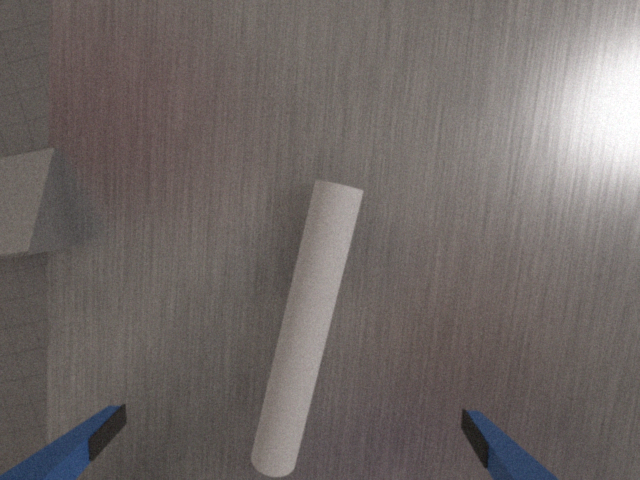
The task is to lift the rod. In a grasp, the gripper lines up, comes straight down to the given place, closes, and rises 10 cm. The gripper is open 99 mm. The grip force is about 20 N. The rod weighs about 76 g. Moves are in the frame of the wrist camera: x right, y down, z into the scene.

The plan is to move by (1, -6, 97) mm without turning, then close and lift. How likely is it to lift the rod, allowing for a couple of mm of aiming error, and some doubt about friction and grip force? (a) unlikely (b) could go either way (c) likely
c

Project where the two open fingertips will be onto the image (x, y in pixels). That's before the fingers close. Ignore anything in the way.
(218, 322) and (397, 324)

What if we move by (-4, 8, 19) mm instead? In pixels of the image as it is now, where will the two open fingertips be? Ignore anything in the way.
(144, 410) and (428, 414)

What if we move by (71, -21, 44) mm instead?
(353, 312) and (595, 315)

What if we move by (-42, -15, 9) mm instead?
(9, 352) and (316, 355)

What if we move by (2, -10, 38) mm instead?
(179, 343) and (429, 345)

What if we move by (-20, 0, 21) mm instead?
(102, 385) and (382, 389)
